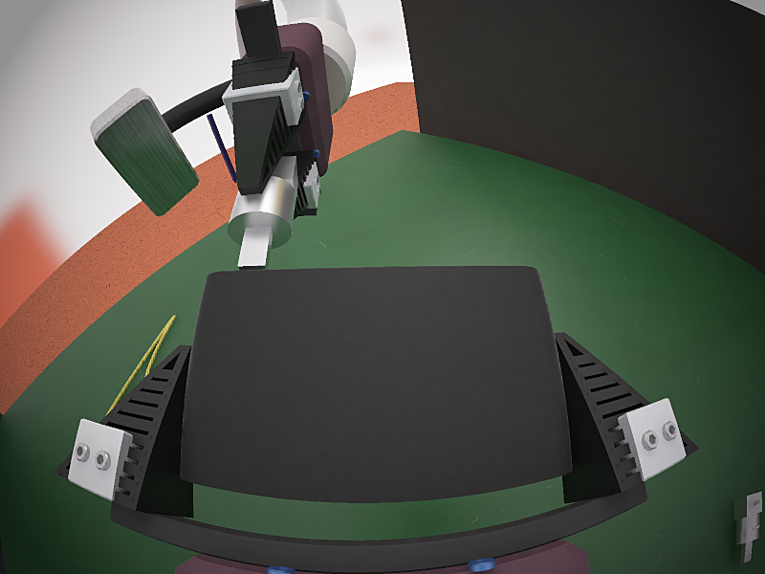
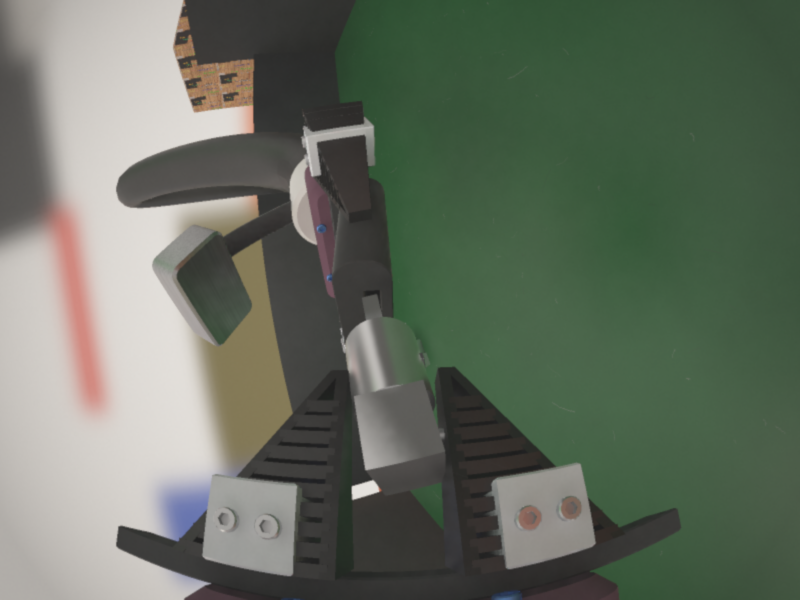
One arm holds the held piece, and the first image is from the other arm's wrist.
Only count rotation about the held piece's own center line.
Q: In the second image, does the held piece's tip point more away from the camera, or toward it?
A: away
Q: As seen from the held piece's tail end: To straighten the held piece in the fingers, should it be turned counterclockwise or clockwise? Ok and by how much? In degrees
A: clockwise, 7 degrees
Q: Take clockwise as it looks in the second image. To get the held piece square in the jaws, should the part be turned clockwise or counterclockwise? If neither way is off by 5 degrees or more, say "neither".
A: clockwise
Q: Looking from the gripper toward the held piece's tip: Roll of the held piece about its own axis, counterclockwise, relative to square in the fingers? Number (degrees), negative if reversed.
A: 7
